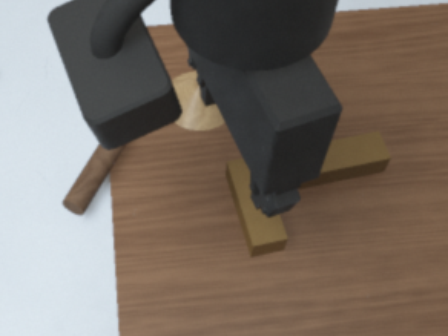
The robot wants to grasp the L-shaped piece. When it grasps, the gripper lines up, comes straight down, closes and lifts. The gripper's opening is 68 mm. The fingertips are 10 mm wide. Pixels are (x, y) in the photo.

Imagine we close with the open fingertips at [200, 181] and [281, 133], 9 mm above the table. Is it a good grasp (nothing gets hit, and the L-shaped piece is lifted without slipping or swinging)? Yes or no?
No
